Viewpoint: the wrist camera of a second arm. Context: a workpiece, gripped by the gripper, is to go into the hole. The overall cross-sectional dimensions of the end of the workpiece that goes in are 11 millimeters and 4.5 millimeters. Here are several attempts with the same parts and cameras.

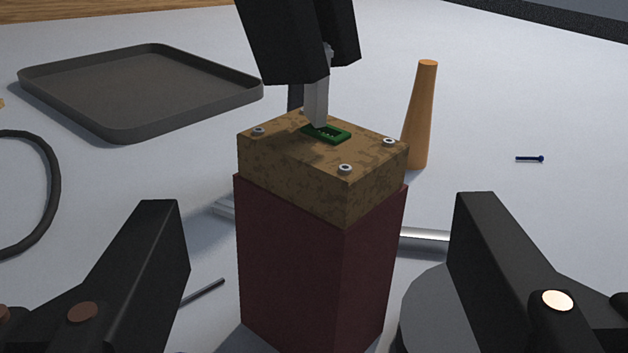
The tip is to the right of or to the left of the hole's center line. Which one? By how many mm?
left, 4.2 mm
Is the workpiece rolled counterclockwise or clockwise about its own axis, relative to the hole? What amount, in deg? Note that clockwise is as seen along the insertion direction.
clockwise, 26°
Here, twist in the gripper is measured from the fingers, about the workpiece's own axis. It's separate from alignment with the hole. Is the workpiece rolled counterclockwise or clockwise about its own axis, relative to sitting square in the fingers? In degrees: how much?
clockwise, 26°
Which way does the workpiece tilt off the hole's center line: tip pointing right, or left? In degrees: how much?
0°
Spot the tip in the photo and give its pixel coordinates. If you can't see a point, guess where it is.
x=314, y=120
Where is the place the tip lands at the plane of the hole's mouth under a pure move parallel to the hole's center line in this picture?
x=314, y=124

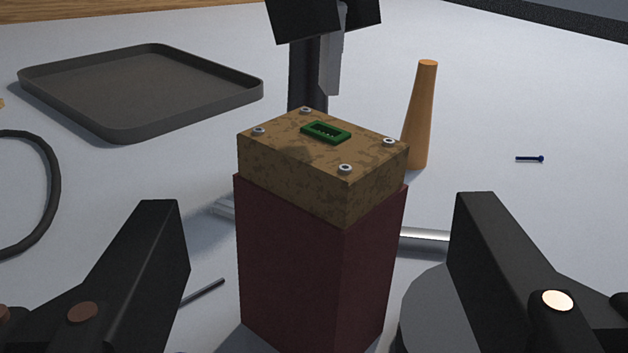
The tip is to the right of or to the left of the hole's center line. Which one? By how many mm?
0.0 mm
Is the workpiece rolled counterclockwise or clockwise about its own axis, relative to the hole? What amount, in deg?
clockwise, 37°
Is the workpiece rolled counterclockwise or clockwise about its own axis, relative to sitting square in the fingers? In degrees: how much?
clockwise, 26°
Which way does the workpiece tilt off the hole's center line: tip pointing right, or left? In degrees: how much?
0°
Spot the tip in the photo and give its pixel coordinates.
x=328, y=90
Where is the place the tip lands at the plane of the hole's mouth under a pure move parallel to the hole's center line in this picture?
x=325, y=129

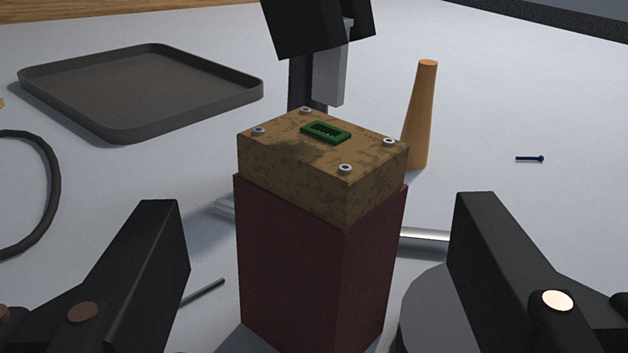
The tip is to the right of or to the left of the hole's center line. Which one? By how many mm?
0.0 mm
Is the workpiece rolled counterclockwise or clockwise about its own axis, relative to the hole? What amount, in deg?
0°
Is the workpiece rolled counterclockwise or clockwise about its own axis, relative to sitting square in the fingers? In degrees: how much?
0°
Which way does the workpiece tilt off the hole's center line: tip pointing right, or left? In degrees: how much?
0°
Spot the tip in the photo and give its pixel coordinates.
x=327, y=102
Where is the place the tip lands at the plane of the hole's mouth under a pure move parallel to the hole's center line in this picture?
x=325, y=129

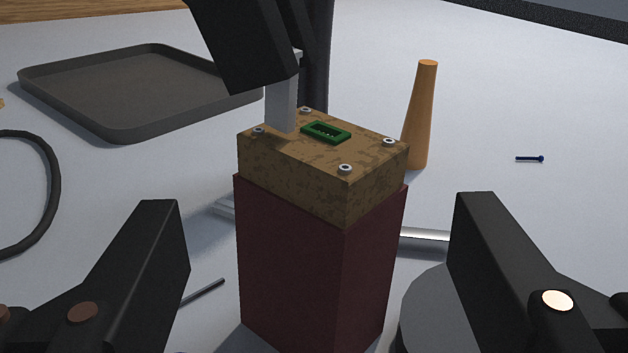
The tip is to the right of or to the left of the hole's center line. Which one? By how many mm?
left, 16.3 mm
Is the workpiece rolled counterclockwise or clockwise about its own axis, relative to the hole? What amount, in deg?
0°
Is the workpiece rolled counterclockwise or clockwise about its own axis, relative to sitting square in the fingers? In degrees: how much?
clockwise, 16°
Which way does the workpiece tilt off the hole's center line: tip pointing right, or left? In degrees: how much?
left, 2°
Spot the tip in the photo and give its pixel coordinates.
x=279, y=127
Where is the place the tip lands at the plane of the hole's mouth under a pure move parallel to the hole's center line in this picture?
x=279, y=130

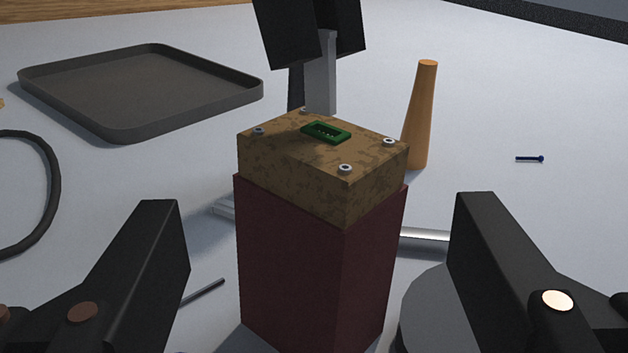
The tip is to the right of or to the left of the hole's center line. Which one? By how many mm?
left, 2.1 mm
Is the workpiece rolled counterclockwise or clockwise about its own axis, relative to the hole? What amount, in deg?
counterclockwise, 1°
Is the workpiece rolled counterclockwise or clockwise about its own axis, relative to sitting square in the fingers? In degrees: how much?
counterclockwise, 22°
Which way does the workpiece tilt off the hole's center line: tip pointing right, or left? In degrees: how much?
right, 4°
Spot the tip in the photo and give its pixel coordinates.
x=320, y=113
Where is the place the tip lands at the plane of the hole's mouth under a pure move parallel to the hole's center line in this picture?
x=320, y=125

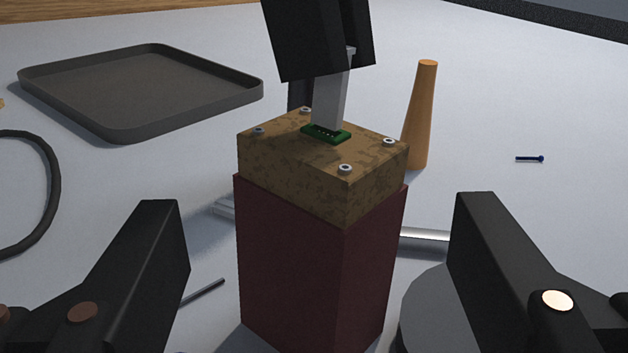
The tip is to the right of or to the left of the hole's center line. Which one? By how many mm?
0.0 mm
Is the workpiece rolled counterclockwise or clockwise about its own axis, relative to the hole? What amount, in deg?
counterclockwise, 3°
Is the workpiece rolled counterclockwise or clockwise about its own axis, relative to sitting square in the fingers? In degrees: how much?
counterclockwise, 3°
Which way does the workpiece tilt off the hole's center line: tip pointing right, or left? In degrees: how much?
left, 3°
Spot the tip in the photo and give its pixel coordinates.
x=325, y=125
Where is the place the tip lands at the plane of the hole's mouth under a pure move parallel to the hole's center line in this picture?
x=325, y=129
